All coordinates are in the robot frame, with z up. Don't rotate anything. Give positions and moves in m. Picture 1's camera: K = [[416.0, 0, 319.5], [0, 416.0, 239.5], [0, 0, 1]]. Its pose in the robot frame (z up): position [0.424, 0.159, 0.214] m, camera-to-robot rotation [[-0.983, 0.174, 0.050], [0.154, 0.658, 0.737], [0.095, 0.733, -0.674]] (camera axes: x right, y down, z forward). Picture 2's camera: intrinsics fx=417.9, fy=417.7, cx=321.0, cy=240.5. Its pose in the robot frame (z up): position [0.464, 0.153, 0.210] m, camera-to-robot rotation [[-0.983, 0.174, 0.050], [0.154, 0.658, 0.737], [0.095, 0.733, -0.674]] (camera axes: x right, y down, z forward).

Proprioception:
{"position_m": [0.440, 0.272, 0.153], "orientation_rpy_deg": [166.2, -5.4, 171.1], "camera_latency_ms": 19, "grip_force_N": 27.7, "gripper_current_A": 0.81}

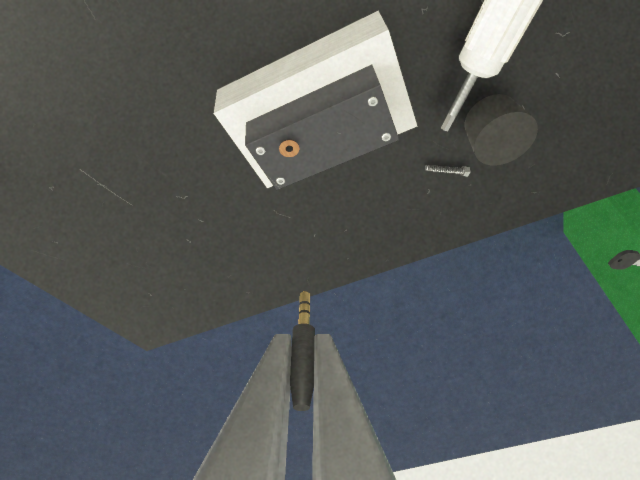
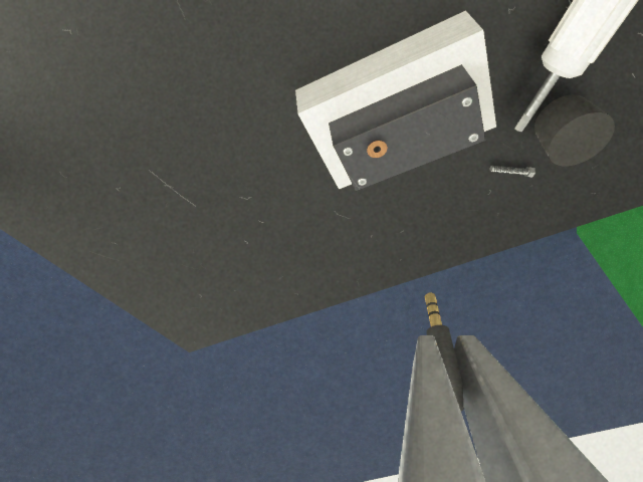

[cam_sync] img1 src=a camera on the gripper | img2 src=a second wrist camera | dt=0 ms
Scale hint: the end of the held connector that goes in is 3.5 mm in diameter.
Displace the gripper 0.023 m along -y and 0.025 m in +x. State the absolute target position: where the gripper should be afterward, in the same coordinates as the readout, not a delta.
[0.465, 0.249, 0.153]
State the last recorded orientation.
[166.2, -5.4, 171.1]
